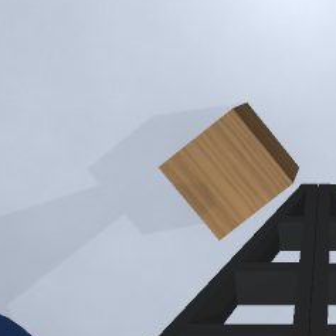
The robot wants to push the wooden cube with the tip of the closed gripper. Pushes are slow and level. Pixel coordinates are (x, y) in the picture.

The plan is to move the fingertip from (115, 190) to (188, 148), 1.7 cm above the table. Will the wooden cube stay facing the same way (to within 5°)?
No.
